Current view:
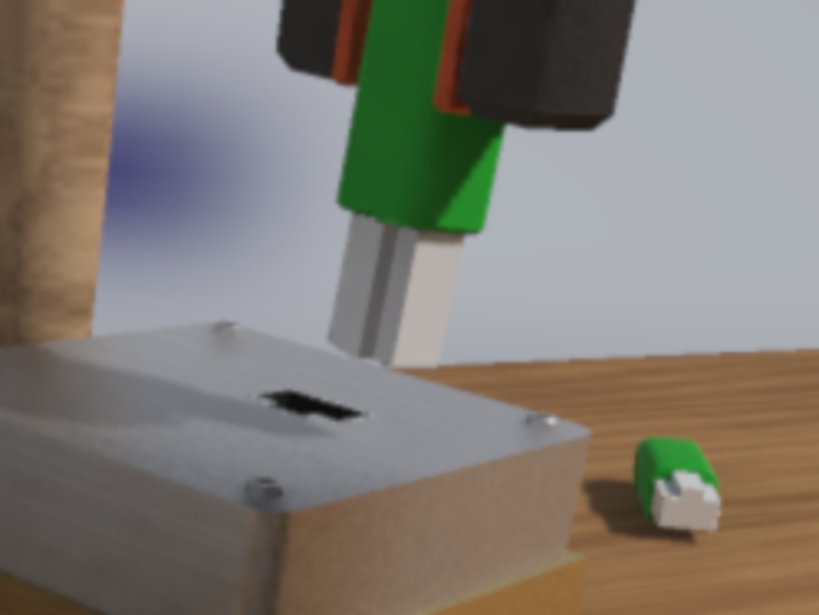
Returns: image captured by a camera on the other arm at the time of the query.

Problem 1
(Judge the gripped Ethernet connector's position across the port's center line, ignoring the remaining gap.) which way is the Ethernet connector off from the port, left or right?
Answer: right
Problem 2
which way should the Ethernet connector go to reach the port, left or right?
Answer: left
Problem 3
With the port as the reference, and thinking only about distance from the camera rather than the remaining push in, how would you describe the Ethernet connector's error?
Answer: Closer to the camera than the target
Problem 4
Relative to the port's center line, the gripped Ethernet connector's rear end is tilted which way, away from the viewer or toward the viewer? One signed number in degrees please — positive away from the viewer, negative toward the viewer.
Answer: 2
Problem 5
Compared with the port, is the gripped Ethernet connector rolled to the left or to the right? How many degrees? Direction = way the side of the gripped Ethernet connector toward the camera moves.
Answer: left, 18°
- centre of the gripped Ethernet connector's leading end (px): [381, 355]
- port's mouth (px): [313, 405]
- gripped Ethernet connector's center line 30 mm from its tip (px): [436, 78]
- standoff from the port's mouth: 9.7 mm
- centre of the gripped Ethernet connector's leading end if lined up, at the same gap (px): [326, 325]
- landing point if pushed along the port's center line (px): [366, 439]
